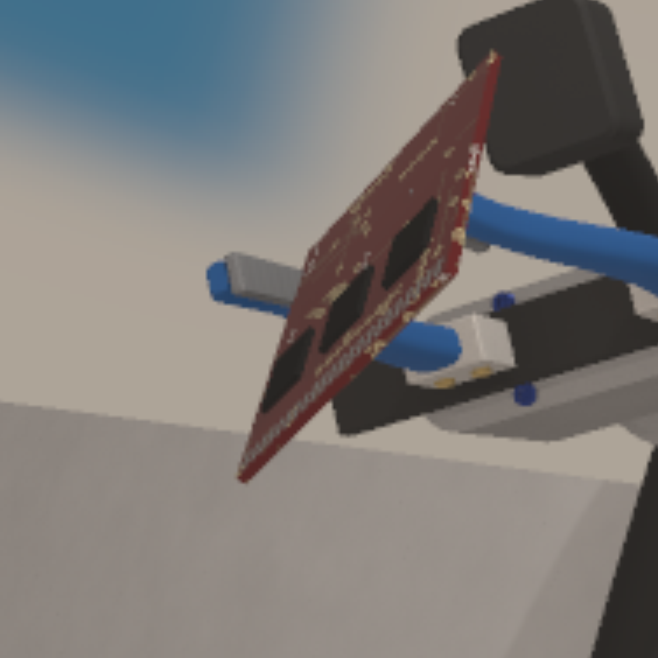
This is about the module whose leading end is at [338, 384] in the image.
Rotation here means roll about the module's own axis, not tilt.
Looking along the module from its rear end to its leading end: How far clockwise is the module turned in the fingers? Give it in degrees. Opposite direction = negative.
+26.2
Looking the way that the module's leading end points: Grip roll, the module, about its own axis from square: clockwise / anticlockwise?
Clockwise
